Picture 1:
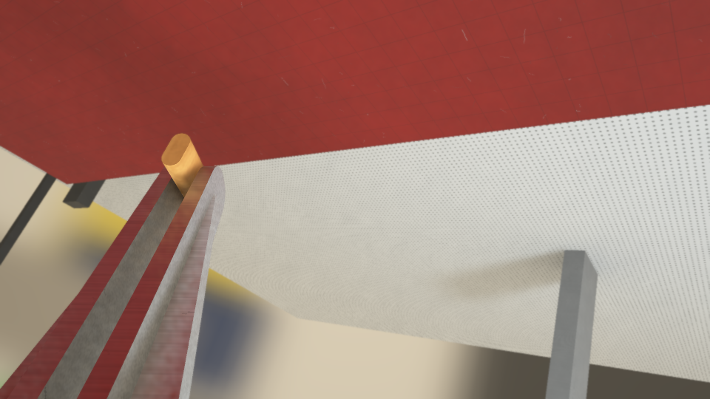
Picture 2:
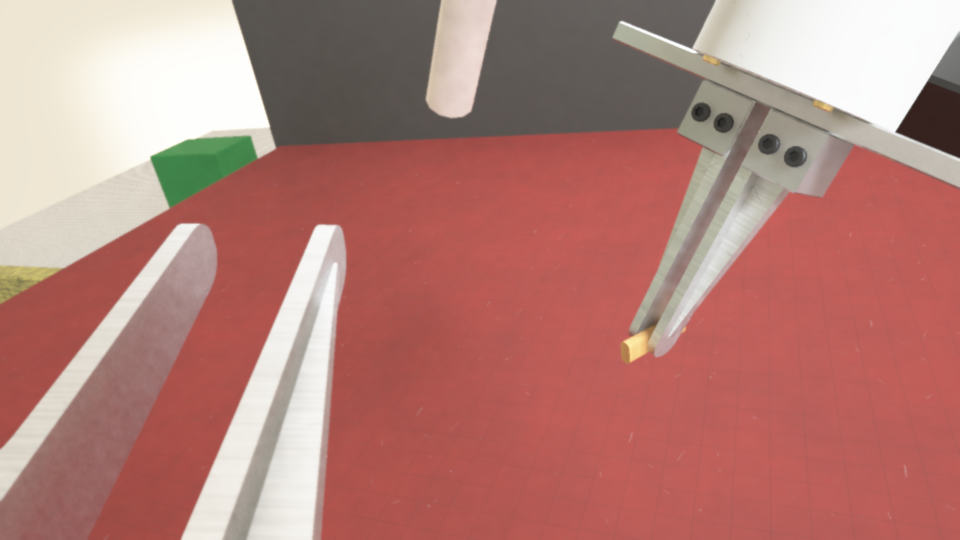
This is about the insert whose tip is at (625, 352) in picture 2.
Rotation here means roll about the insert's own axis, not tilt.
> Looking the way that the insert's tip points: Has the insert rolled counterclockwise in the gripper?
No
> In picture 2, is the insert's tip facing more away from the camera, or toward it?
Toward
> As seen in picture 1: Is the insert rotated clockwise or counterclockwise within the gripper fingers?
Clockwise
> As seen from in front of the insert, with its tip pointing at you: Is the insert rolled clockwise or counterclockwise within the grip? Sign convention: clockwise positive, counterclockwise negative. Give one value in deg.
-15.8
